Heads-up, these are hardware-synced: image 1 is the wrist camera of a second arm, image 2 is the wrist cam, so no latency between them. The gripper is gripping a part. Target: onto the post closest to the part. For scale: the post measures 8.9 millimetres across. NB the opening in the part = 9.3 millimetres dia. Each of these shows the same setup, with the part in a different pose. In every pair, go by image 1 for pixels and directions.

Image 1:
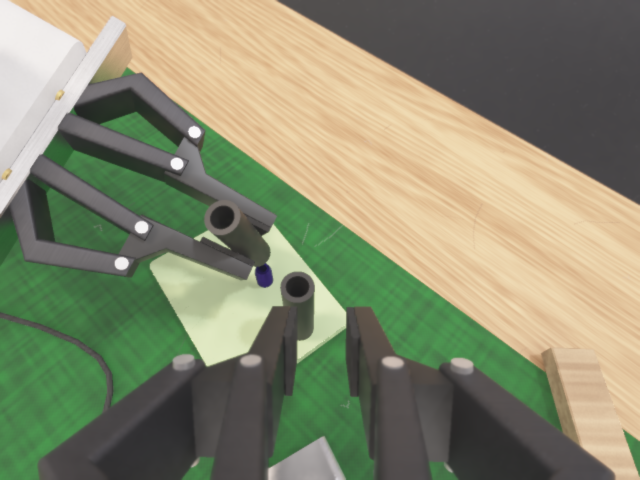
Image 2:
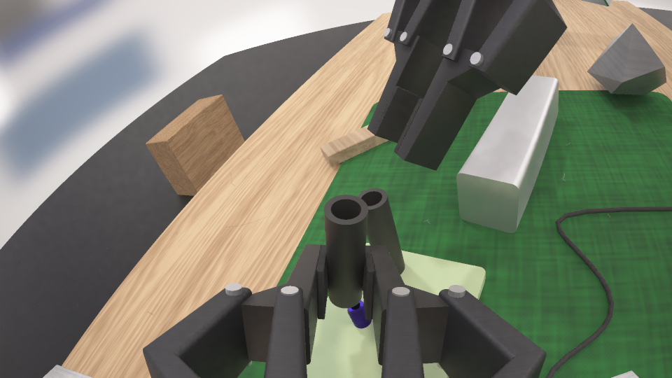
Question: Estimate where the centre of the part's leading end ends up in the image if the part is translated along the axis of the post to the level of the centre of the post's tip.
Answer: [259, 265]
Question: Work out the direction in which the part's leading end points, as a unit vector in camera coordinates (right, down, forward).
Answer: [0.13, 0.30, 0.95]

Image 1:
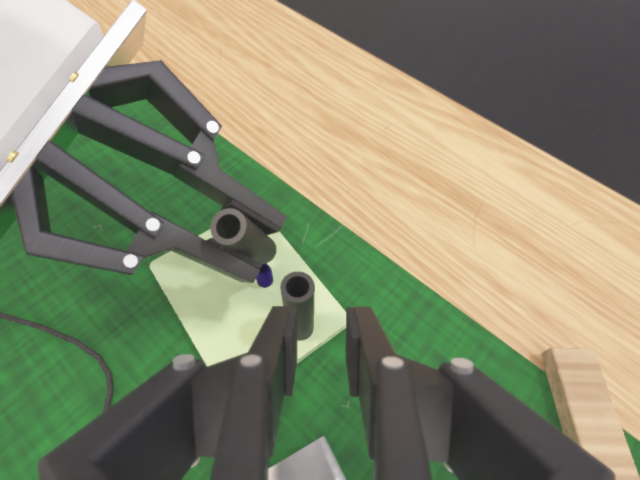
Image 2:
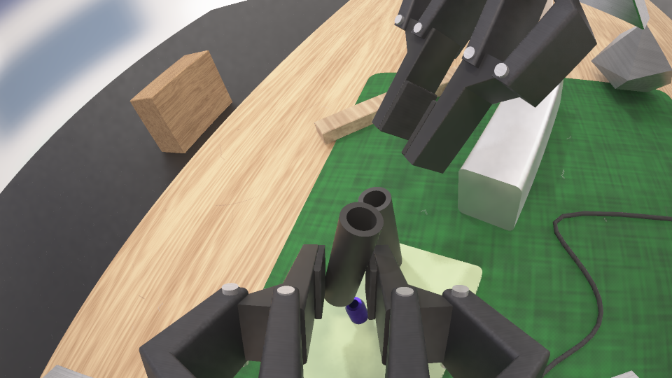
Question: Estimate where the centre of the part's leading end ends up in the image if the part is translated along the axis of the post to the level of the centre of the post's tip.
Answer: [265, 262]
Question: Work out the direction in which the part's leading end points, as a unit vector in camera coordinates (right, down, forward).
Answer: [0.14, 0.20, 0.97]

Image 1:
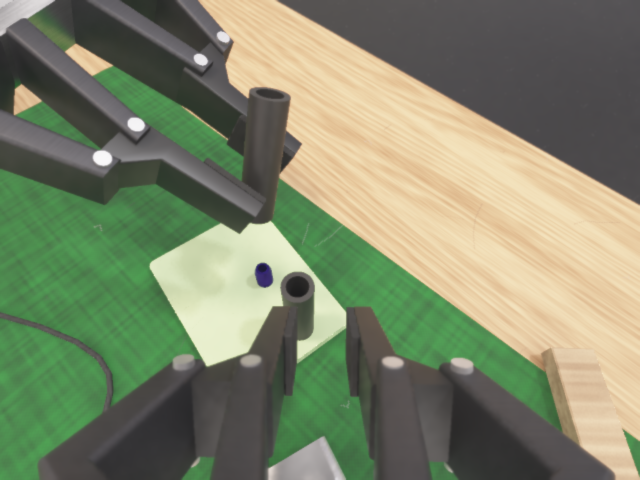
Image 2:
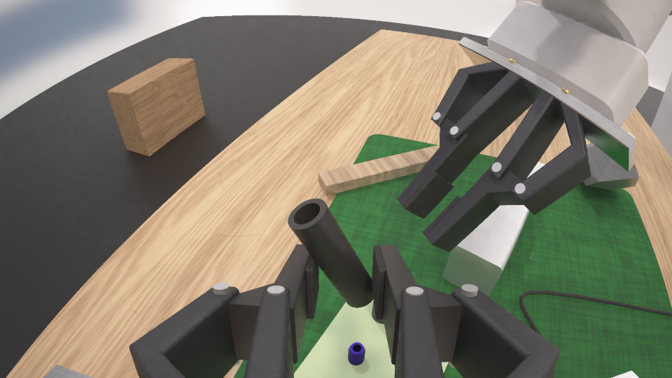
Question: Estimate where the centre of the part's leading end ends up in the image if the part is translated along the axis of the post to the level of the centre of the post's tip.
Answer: [267, 270]
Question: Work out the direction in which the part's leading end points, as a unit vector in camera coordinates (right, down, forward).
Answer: [-0.18, 0.78, 0.60]

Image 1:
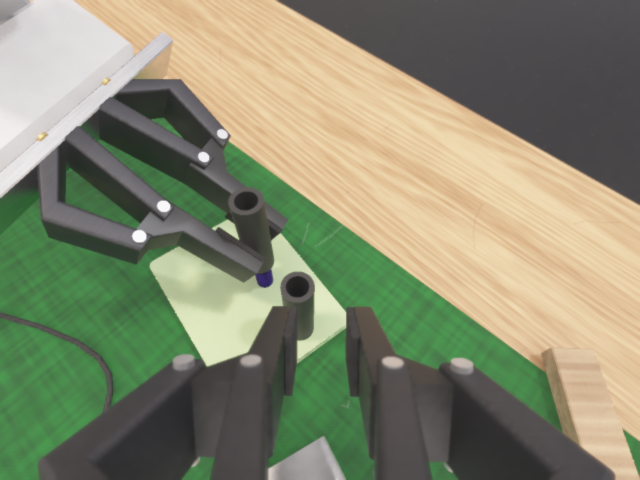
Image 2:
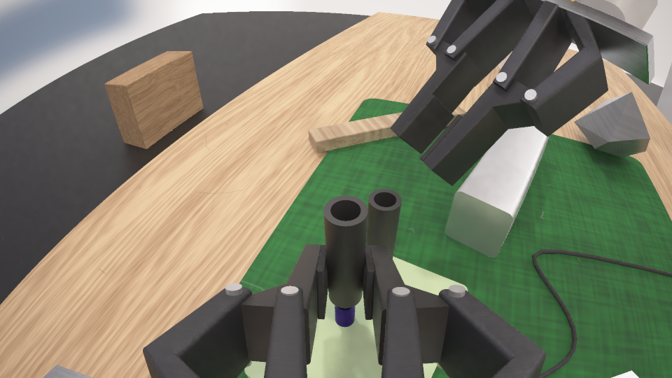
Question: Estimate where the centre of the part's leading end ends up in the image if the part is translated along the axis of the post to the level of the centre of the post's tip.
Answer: [262, 268]
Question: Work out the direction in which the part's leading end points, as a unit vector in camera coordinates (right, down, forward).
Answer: [0.00, 0.53, 0.85]
